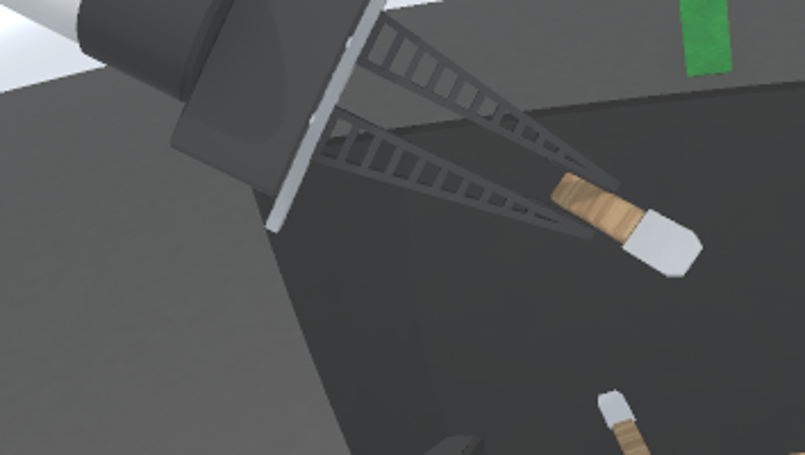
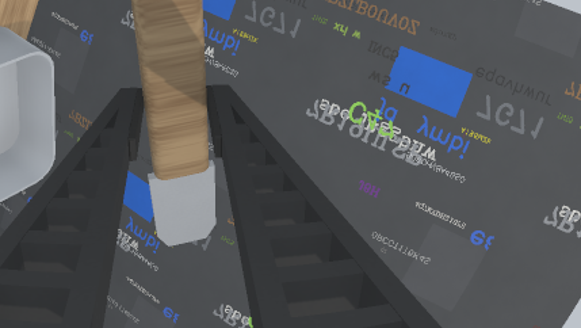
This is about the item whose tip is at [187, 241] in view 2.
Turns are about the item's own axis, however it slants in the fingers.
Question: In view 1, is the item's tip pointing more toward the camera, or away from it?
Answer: Toward
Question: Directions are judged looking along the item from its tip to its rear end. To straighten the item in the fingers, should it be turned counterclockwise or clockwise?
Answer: Counterclockwise
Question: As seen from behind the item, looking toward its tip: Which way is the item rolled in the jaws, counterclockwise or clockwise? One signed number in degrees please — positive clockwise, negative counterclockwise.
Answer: -12
